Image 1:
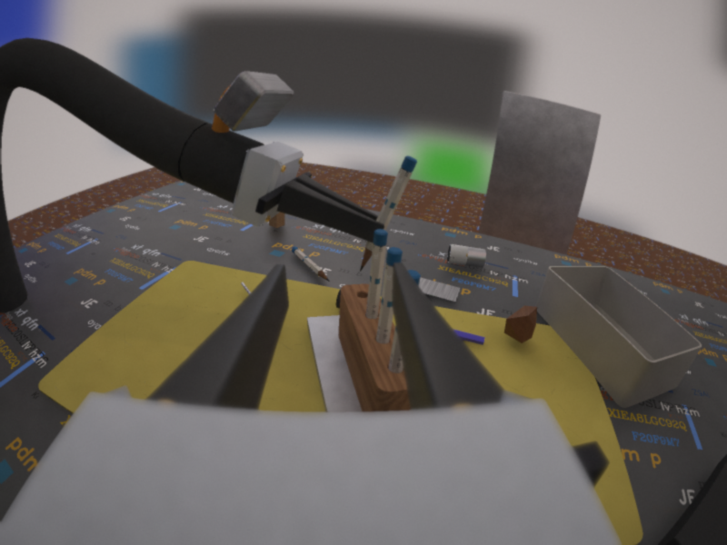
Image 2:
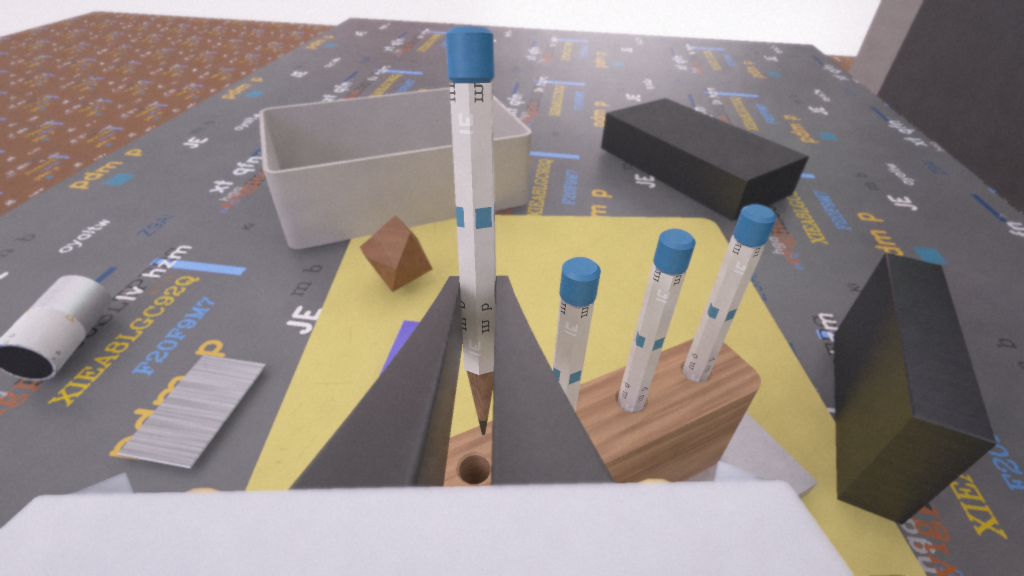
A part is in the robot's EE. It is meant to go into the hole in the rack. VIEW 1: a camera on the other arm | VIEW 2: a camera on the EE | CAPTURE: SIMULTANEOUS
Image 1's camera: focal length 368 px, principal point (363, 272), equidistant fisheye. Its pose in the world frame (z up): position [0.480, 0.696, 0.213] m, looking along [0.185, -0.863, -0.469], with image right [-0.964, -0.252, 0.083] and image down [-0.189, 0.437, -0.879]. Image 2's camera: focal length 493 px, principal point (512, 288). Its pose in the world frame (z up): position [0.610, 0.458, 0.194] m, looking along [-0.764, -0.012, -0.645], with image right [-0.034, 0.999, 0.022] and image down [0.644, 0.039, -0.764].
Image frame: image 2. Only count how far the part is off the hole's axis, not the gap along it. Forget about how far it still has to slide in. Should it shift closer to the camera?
No
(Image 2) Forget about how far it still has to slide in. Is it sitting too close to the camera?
Yes
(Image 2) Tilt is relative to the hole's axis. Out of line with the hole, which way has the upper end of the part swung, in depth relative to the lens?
Away from the lens
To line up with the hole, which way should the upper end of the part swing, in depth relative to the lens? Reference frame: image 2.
Toward the lens
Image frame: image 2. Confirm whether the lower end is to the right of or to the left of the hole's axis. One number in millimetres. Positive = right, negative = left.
2.9
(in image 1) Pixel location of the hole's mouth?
(362, 294)
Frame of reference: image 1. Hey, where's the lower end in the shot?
(360, 271)
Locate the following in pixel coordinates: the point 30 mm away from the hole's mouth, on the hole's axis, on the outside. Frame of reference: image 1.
(365, 261)
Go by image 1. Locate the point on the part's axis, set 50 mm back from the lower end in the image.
(385, 215)
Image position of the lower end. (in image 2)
(483, 434)
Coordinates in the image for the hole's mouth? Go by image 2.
(474, 468)
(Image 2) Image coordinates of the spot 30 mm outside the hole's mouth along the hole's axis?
(471, 407)
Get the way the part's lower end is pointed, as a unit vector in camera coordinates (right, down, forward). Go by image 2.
[0.00, 0.92, 0.39]
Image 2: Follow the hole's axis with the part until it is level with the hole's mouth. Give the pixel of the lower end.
(484, 477)
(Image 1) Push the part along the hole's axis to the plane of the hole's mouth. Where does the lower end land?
(358, 295)
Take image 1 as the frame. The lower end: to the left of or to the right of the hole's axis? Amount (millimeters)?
Left, 3.5 mm
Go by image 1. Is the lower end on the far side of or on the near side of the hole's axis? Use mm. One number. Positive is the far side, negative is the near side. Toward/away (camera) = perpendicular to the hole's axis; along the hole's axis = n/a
-2.5
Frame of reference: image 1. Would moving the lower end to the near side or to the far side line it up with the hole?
Far side
